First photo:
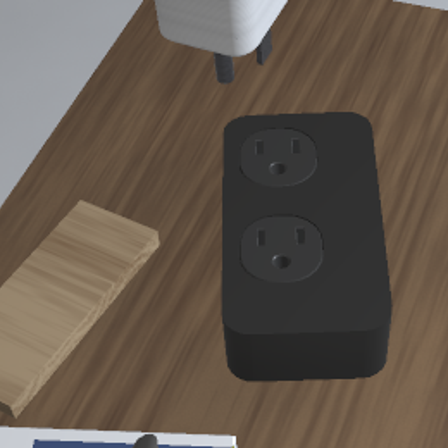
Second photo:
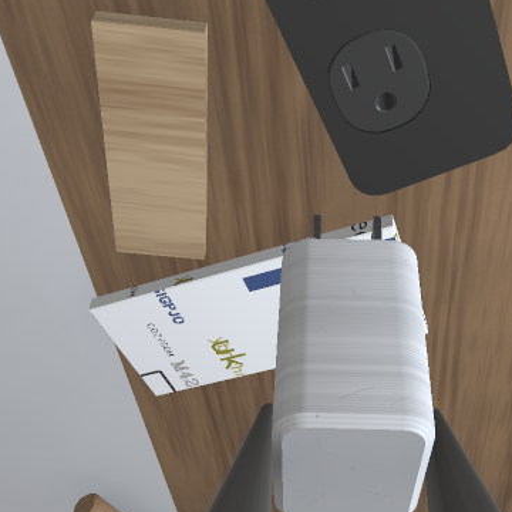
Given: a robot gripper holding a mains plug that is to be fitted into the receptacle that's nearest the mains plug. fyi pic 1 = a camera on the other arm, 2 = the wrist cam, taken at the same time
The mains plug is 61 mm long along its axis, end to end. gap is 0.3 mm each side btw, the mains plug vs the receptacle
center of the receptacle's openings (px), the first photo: (281, 247)
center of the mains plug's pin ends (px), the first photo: (235, 64)
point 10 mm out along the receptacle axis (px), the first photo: (280, 225)
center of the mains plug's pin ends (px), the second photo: (344, 244)
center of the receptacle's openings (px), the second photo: (379, 84)
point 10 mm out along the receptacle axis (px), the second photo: (380, 102)
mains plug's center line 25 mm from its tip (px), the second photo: (346, 327)
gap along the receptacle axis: 68.3 mm
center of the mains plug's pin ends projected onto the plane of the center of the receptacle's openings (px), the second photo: (340, 92)
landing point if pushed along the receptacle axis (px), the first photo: (247, 243)
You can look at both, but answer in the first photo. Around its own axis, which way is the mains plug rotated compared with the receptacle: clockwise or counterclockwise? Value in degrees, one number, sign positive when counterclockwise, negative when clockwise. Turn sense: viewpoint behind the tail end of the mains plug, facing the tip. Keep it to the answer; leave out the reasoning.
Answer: -25
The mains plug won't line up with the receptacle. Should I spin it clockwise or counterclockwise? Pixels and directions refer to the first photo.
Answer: Spin it 25° counterclockwise.
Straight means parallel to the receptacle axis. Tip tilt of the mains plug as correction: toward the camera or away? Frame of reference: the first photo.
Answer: As correction, the tip should be tilted 2° toward the camera.
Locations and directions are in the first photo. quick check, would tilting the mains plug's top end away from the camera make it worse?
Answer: no
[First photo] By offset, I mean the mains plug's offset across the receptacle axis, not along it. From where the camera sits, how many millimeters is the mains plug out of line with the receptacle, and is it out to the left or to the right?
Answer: 10.7 mm, to the left
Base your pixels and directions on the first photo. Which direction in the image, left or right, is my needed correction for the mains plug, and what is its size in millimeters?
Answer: Right, 10.7 mm
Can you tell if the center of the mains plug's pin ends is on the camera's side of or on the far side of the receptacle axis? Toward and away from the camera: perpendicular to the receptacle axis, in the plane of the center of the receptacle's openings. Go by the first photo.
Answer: far side
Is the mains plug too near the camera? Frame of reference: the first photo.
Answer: No
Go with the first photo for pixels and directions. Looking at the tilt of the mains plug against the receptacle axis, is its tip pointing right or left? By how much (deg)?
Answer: 1° right
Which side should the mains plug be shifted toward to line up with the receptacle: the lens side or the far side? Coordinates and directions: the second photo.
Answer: the lens side
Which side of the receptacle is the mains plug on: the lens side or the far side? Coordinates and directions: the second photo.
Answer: the far side
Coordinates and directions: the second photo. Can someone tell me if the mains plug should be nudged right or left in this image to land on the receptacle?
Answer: It should be nudged right.
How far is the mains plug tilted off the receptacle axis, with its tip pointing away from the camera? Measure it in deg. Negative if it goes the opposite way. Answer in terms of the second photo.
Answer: -3
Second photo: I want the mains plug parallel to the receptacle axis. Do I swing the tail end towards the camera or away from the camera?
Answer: towards
